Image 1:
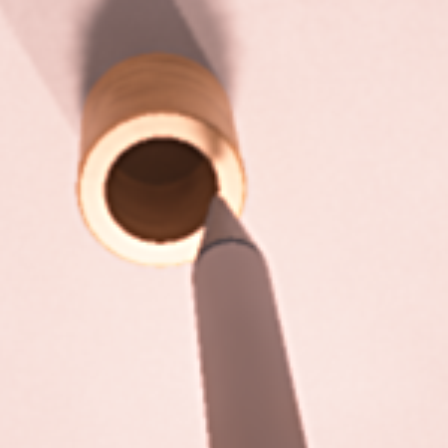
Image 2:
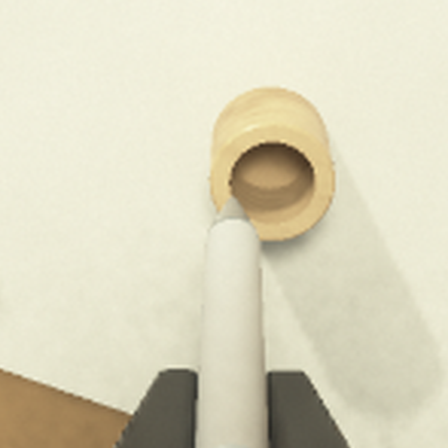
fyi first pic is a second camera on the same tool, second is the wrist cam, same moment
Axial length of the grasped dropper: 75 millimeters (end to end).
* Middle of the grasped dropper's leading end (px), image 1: (218, 201)
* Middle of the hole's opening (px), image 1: (161, 190)
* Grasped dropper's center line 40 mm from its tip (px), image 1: (255, 432)
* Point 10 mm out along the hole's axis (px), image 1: (164, 233)
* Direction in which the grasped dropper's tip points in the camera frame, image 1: [-0.06, -0.27, 0.96]
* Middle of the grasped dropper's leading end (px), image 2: (232, 201)
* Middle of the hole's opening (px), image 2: (272, 183)
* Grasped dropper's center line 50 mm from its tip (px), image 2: (232, 362)
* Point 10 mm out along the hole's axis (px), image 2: (274, 207)
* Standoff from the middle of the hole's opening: 5 mm
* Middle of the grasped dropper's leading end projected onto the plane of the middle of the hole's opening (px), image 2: (232, 189)
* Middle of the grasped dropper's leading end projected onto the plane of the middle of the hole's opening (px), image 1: (215, 180)

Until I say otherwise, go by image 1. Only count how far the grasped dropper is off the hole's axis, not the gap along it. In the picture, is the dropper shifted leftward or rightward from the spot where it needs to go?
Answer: It's shifted rightward.
